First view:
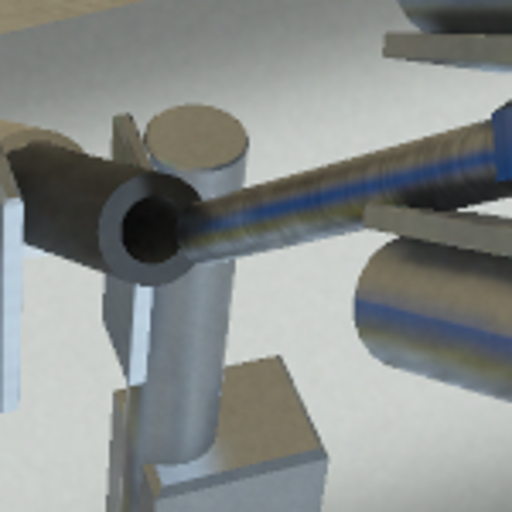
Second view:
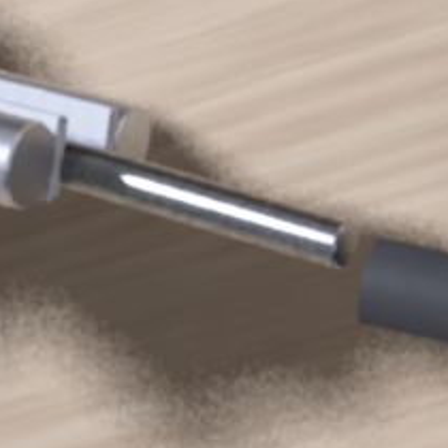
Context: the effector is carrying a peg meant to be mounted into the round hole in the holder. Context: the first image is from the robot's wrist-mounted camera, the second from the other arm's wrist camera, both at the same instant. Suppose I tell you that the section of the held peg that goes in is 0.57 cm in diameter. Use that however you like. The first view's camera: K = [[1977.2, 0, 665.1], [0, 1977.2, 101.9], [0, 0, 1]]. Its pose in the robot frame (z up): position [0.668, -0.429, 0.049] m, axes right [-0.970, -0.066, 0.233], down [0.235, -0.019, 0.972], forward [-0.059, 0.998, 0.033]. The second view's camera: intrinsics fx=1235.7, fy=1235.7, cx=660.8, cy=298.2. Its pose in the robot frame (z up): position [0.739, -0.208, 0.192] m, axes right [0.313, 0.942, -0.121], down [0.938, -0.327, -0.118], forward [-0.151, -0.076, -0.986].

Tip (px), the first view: (204, 232)
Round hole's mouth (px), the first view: (154, 229)
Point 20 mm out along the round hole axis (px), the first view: (247, 258)
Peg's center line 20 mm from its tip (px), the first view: (308, 206)
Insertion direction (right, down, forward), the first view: [-0.59, -0.06, 0.80]
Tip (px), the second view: (346, 245)
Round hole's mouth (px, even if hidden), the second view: (371, 280)
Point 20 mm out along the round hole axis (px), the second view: (200, 241)
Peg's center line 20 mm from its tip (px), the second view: (195, 200)
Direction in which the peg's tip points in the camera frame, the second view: [0.94, 0.27, -0.19]
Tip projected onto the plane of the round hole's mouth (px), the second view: (376, 252)
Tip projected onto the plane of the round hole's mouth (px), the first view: (188, 228)
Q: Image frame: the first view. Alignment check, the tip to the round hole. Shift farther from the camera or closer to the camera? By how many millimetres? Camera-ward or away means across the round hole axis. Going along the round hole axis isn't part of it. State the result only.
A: 3.1 mm closer
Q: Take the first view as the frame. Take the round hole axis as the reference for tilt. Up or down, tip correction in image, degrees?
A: Up 13°
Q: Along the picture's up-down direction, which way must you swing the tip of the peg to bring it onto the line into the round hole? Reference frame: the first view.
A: Upward
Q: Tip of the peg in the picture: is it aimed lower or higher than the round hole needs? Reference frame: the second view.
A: lower
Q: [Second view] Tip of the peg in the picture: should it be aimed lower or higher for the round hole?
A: higher
